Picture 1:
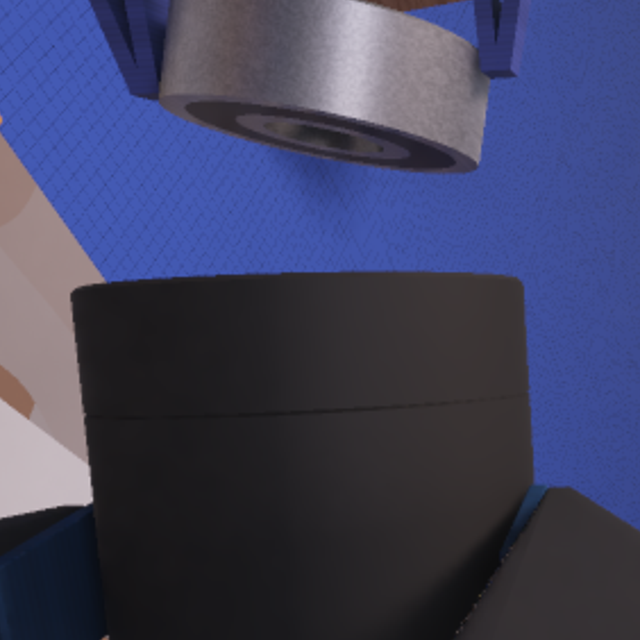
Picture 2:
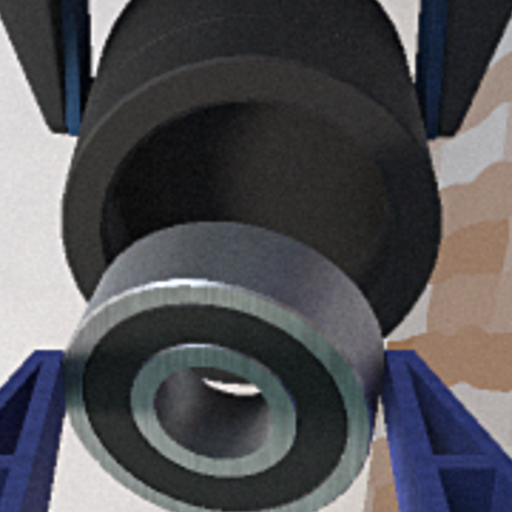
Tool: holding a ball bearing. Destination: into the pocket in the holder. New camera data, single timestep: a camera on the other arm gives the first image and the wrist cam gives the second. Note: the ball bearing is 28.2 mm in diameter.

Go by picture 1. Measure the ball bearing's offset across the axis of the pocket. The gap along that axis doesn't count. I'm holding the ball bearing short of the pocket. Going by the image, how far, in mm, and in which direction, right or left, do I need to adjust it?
2.5 mm, left
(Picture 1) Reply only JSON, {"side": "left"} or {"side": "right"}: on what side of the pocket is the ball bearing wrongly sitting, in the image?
{"side": "right"}
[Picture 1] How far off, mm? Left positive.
-2.5 mm
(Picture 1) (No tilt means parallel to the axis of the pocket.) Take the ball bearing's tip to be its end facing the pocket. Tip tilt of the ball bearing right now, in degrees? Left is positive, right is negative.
+11°
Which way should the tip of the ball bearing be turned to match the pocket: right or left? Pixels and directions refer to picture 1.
Right
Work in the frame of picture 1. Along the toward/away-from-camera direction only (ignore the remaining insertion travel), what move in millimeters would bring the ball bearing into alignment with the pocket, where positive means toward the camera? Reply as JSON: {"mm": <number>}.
{"mm": 3.7}
